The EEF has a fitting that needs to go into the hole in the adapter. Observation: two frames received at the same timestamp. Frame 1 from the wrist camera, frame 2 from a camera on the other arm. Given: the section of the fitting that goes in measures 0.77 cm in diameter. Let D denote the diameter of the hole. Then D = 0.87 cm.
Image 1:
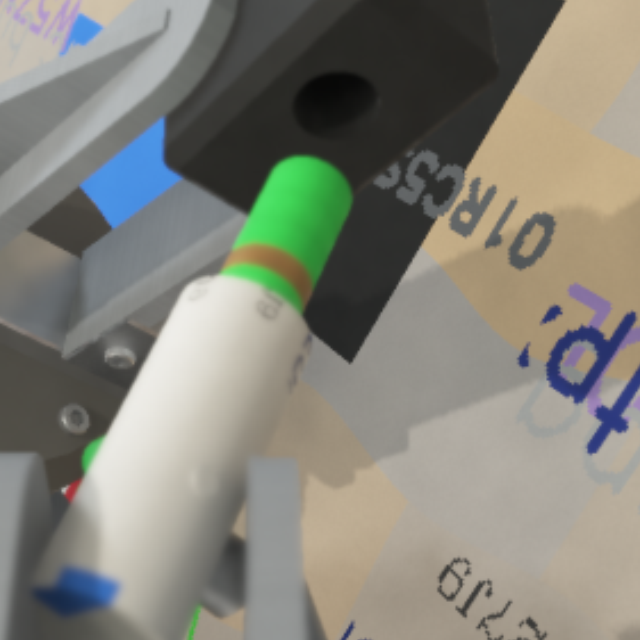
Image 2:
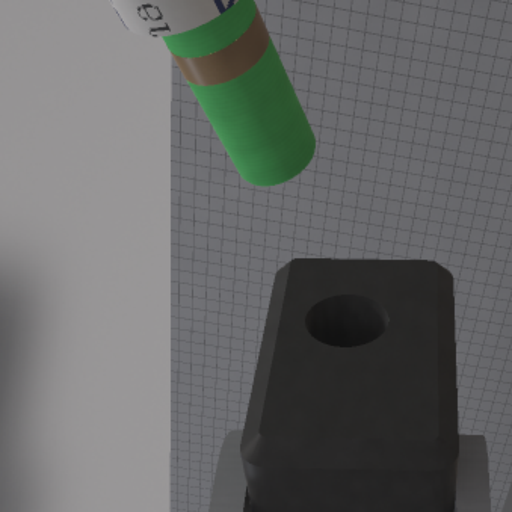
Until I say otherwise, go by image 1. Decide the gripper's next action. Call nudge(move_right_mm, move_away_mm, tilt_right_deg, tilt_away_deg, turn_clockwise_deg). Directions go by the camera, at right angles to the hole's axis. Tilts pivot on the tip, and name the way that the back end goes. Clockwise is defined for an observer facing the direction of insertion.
nudge(2.6, 5.6, 21, 2, 0)
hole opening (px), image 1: (336, 106)
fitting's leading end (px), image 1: (312, 188)
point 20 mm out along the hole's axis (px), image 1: (344, 254)
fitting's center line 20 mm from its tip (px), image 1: (231, 353)
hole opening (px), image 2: (346, 320)
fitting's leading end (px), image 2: (277, 156)
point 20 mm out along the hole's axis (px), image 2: (337, 138)
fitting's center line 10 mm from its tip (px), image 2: (230, 63)
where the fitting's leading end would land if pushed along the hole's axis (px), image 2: (293, 306)
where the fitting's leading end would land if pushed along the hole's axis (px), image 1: (307, 63)
